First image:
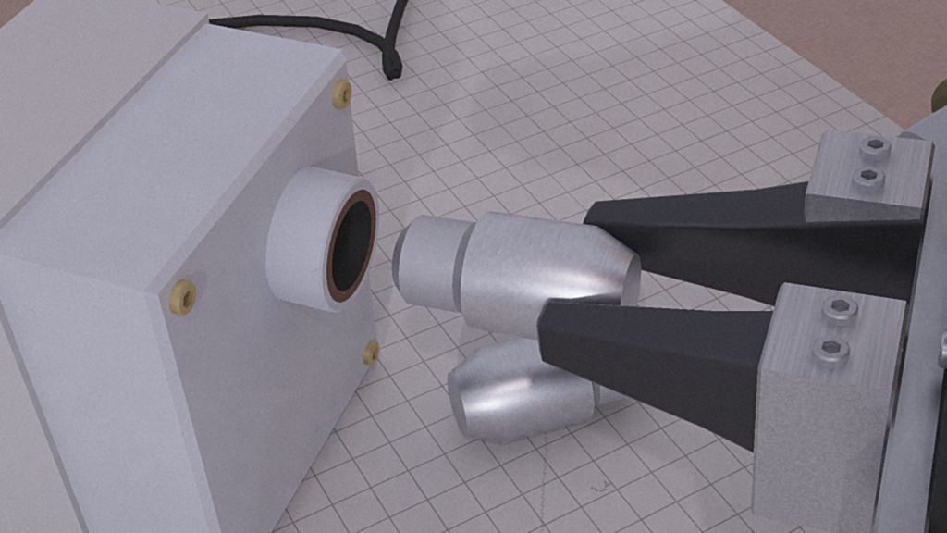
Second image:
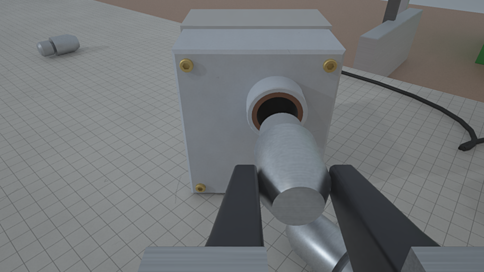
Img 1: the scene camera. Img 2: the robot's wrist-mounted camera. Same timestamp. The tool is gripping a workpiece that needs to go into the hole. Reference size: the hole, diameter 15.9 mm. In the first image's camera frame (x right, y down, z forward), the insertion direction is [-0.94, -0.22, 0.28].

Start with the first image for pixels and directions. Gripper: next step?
Tilt the workpiece's tail end 3.9 deg toward the bottom of the picture and 3.4 deg further from the camera, pivoting on its leading end. Then push it straight in.

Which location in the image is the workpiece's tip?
(405,257)

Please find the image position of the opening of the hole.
(352,246)

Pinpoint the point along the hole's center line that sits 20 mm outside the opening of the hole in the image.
(461,271)

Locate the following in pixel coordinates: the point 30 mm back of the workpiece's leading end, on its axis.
(575,284)

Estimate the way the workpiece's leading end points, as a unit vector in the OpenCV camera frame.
[-0.93, -0.15, 0.33]

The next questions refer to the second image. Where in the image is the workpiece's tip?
(280,129)

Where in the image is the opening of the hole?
(277,115)

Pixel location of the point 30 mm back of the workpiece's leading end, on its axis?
(292,183)

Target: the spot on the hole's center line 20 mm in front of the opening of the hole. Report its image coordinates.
(282,146)

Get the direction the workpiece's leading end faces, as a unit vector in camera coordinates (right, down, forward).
[0.00, -0.50, 0.86]

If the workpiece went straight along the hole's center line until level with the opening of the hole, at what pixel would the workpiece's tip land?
(277,115)

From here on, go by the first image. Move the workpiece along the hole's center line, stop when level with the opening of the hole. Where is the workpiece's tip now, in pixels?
(352,245)

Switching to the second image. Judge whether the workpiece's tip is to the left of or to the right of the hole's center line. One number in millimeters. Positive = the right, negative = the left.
0

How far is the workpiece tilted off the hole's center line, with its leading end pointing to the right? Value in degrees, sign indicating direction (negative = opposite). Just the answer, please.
-1.5

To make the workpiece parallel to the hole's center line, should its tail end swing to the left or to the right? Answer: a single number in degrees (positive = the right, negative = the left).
-1.5
